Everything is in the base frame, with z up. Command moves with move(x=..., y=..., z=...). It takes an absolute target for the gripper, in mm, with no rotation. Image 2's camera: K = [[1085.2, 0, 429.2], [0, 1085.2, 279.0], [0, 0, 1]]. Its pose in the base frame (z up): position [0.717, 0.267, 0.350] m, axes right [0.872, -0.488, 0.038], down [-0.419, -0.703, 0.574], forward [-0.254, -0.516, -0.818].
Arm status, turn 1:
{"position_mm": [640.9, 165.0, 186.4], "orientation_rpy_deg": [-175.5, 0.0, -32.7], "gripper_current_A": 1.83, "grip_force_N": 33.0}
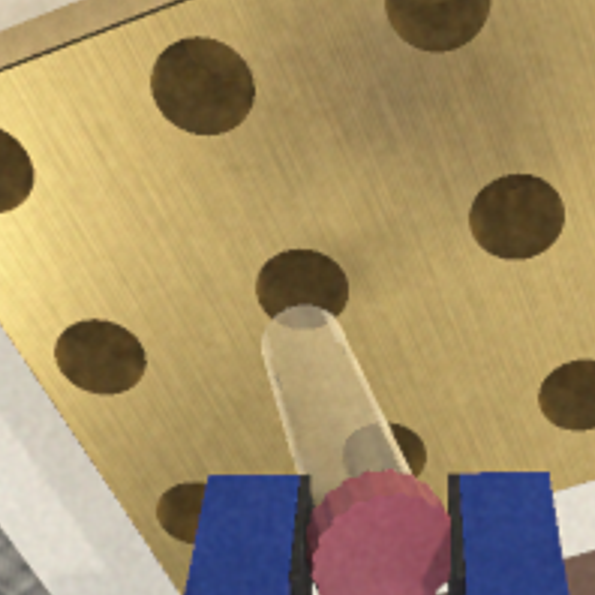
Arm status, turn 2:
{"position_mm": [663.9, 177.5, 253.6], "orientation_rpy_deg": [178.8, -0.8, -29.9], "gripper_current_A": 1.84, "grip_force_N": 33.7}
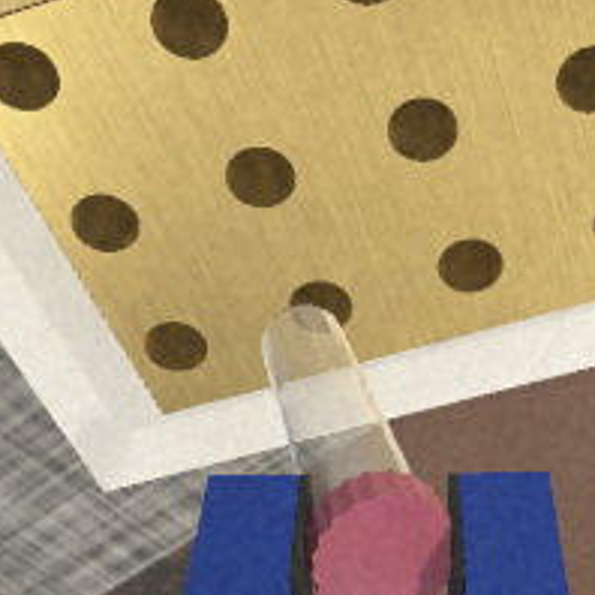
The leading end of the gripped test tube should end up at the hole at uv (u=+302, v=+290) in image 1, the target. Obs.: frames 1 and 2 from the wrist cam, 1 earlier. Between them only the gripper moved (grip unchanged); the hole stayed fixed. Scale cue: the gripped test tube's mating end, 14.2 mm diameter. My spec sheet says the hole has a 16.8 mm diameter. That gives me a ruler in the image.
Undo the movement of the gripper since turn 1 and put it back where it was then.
move(x=640.9, y=165.0, z=186.4)

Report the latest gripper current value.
1.84 A

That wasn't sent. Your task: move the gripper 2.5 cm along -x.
move(x=638.9, y=177.5, z=253.6)
